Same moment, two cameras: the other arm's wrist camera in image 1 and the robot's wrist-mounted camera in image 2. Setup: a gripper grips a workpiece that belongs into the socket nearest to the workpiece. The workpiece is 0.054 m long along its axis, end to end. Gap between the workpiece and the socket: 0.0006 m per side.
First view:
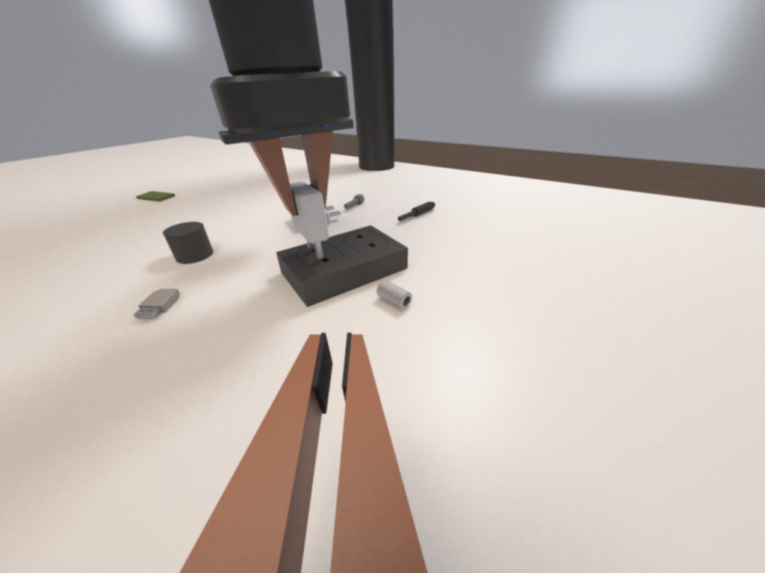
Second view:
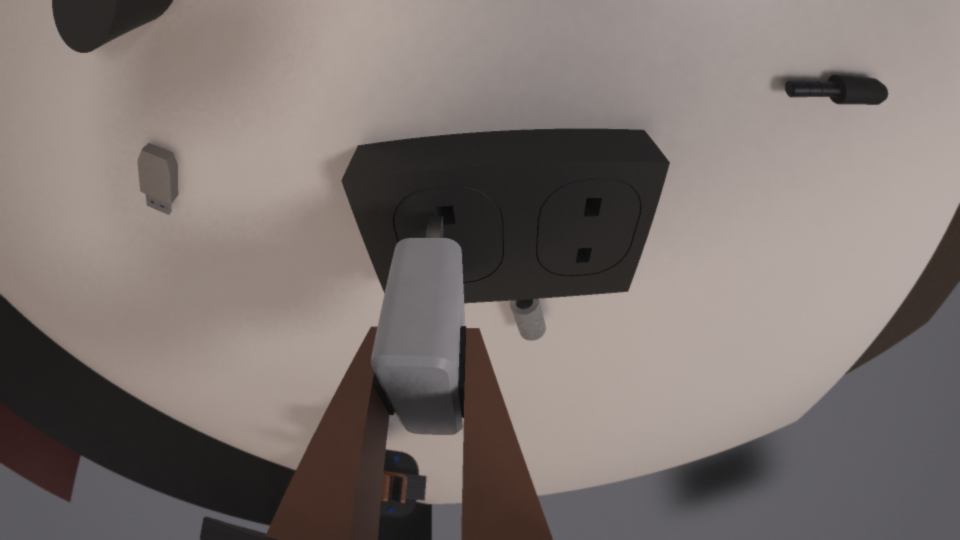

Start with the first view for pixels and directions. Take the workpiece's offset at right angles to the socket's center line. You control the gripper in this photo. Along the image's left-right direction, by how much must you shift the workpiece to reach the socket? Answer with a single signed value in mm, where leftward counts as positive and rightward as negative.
-3.3 mm
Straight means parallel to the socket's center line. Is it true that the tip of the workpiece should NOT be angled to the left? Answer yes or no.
no
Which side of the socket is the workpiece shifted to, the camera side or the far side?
The camera side, 1.5 mm.
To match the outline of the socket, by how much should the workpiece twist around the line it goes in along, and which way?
Anticlockwise, 4°.
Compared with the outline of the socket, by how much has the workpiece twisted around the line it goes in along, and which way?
Clockwise, 4°.
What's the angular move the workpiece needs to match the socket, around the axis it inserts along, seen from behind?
4 degrees counterclockwise
